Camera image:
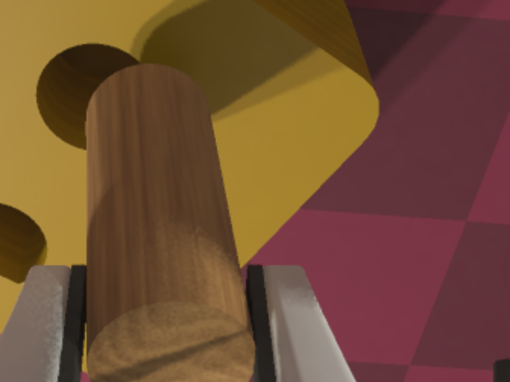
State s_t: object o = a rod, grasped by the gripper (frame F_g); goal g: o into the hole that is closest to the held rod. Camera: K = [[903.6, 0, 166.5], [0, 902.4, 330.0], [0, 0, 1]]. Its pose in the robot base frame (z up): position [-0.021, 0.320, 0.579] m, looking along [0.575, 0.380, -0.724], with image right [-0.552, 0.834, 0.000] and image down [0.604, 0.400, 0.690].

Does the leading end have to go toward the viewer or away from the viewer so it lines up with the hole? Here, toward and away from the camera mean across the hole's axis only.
Away

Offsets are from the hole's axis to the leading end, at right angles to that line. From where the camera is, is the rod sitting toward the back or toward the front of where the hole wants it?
front

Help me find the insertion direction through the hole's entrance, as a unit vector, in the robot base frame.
[0.00, 0.00, -1.00]

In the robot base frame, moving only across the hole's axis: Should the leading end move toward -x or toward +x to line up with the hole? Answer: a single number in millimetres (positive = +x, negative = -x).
5

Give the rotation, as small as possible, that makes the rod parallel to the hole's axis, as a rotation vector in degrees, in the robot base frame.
[3, 2, 0]

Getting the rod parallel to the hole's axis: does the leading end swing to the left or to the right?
Right

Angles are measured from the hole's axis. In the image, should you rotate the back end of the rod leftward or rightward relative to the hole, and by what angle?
Leftward, 4°

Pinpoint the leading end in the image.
(148, 121)

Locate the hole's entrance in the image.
(96, 99)

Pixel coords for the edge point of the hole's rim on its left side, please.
(36, 94)

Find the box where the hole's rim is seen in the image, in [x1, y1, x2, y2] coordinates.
[36, 43, 156, 151]

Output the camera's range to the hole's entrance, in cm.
13.0 cm

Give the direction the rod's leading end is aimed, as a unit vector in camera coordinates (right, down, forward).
[-0.07, -0.69, 0.72]

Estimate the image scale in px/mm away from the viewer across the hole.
6.5

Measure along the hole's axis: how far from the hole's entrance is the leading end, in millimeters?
7 mm

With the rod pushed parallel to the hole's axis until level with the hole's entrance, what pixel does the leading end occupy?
(149, 94)

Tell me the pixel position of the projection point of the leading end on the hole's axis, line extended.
(93, 126)
